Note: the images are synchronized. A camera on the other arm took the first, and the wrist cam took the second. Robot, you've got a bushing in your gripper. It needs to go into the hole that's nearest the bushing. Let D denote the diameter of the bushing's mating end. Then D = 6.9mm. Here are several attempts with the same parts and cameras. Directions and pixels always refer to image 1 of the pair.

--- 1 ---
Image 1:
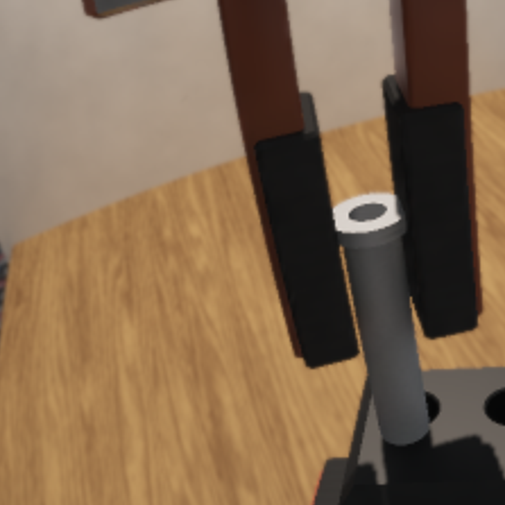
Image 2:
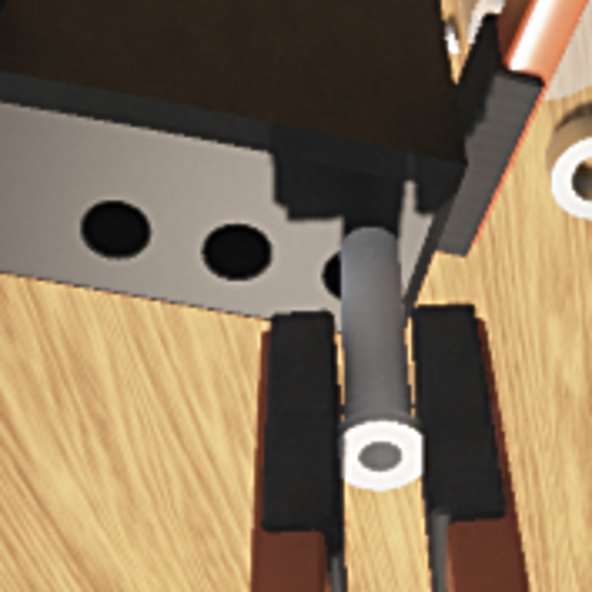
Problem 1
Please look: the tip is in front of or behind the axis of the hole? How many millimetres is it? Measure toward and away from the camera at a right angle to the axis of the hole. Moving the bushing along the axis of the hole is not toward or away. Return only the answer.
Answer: 4.0 mm in front
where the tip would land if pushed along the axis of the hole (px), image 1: (405, 430)

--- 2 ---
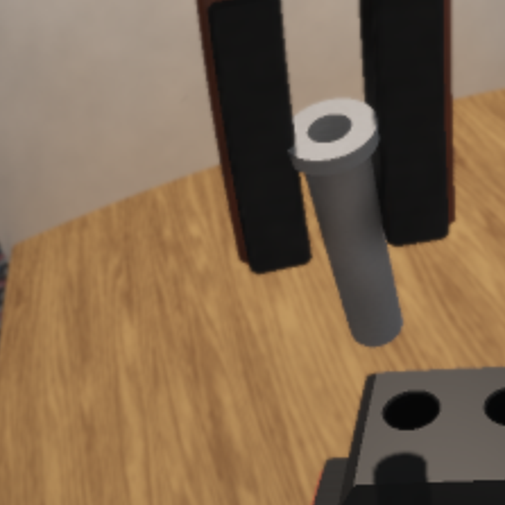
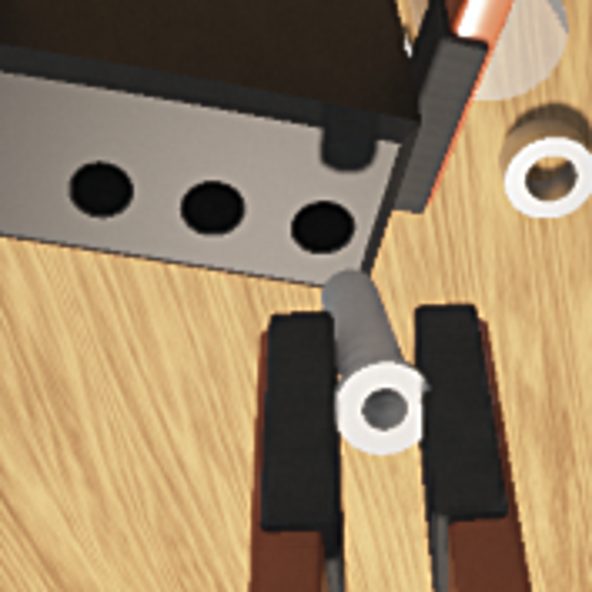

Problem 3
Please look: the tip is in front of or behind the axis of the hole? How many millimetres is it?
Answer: 0.6 mm in front
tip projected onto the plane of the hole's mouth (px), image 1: (394, 416)

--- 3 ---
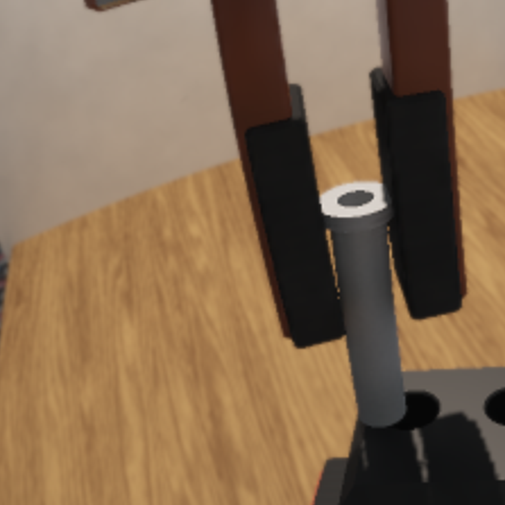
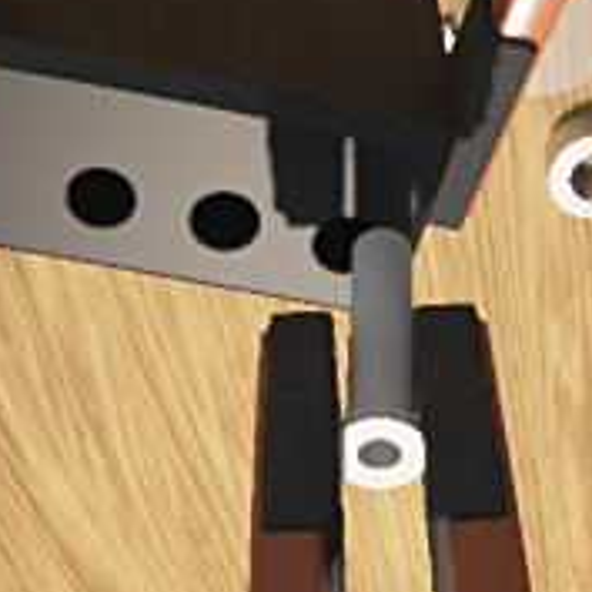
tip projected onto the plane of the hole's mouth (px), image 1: (382, 412)

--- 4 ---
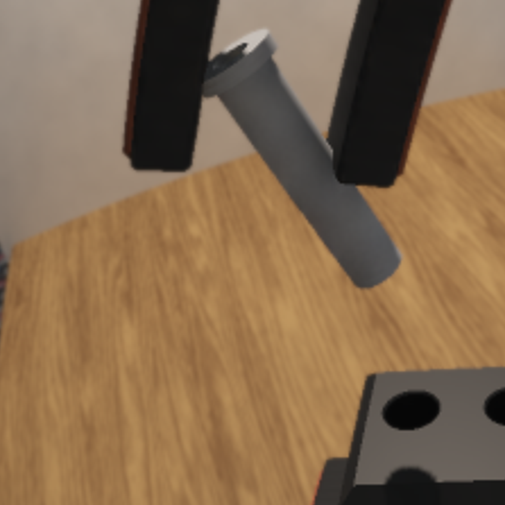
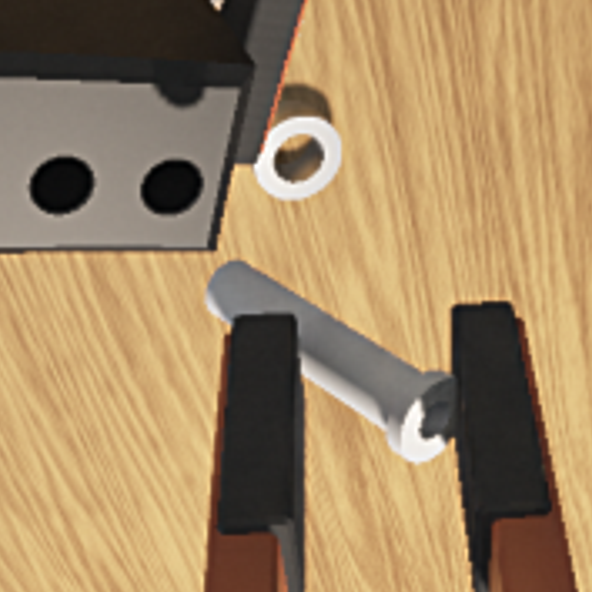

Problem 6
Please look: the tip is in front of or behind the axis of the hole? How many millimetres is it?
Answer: 0.7 mm behind
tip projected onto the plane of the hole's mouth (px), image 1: (402, 408)

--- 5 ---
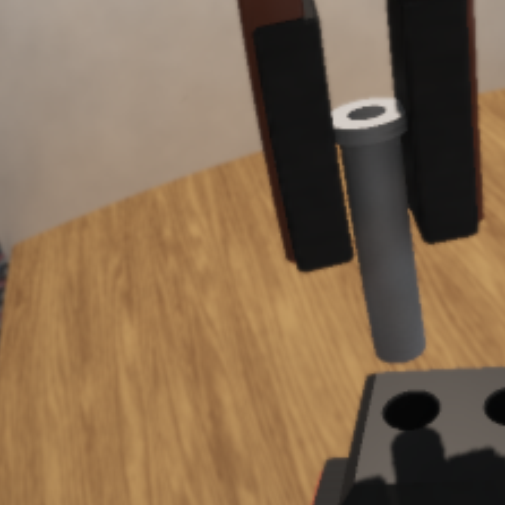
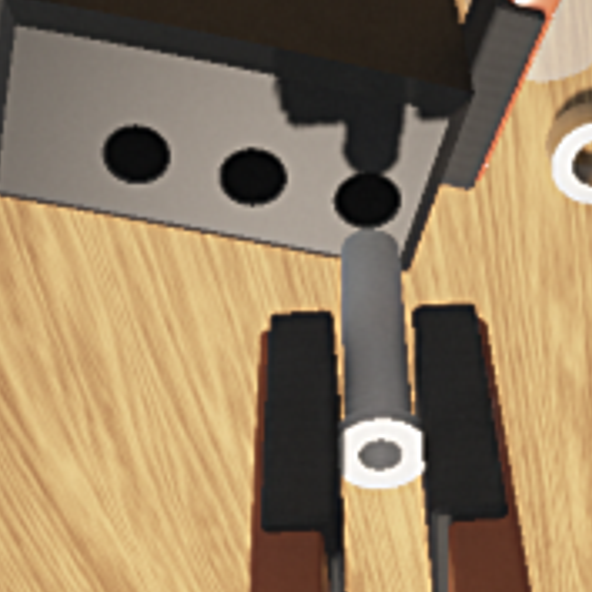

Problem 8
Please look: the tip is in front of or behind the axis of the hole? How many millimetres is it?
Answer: 0.0 mm
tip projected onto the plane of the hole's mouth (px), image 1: (411, 409)
